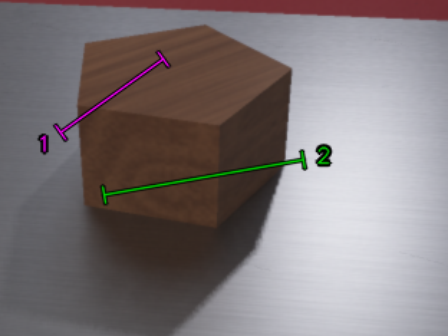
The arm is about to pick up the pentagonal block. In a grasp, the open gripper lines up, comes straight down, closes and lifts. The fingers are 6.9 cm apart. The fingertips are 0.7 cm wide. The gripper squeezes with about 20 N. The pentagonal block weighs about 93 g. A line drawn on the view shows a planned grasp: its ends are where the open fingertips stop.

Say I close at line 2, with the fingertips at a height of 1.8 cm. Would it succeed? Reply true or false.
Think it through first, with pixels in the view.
Open fingertips: (104, 194) and (303, 159)
Way in: clear.
The fingers overlap it by 2.1 cm from their tips.
They meet a corner or a slope.
That's too steep for friction to hold.
Answer: false
